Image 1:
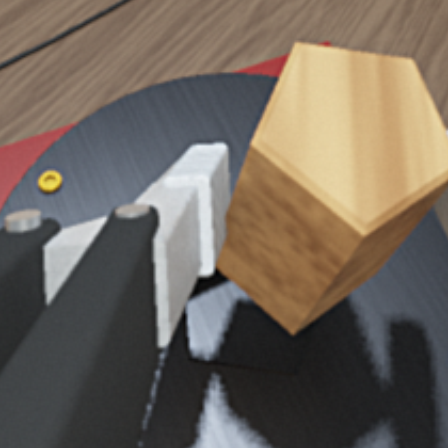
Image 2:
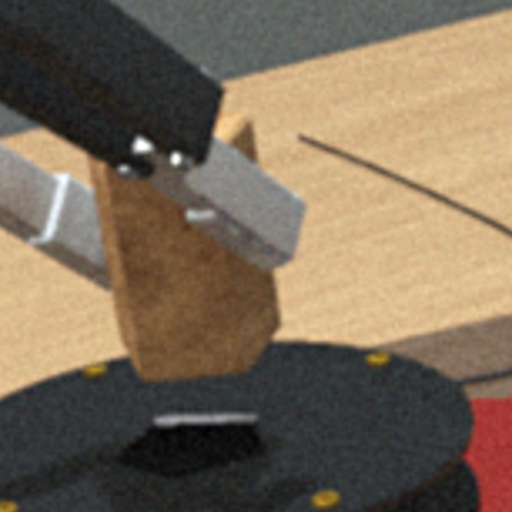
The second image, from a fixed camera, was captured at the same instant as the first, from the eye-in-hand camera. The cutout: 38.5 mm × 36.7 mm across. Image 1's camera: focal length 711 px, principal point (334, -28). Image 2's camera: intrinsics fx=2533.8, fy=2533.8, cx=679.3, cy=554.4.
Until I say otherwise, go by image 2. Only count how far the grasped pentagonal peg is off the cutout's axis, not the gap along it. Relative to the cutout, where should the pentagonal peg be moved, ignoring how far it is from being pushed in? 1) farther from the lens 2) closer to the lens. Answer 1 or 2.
1
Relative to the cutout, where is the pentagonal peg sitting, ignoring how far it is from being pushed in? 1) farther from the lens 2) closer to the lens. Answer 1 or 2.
2
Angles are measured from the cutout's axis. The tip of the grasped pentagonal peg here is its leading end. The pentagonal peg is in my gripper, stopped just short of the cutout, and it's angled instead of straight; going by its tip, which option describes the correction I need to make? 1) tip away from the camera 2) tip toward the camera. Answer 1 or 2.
2
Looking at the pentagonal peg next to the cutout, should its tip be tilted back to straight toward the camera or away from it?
Its tip should be tilted back toward the camera.
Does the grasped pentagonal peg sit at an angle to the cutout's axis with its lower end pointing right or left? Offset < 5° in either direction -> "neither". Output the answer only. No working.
neither
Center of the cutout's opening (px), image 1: (254, 293)
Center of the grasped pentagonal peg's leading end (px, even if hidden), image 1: (293, 242)
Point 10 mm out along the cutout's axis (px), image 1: (259, 274)
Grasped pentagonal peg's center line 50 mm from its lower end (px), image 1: (355, 132)
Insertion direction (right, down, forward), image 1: [-0.20, 0.73, 0.65]
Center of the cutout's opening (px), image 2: (191, 443)
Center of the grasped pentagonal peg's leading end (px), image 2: (200, 348)
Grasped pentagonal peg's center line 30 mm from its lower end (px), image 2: (180, 229)
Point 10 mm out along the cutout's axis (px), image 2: (186, 404)
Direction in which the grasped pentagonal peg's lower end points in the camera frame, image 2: [0.05, 0.85, 0.52]
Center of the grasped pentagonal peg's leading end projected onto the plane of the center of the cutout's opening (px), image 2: (213, 446)
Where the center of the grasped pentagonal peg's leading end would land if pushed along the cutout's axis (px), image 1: (277, 289)
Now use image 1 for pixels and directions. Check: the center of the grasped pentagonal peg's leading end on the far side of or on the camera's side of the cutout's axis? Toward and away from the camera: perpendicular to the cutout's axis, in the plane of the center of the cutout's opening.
Far side
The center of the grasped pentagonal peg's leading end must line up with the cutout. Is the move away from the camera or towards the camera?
Towards
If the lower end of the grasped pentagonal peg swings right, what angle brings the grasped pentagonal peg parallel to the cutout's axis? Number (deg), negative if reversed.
4.4
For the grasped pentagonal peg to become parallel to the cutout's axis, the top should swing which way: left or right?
Left
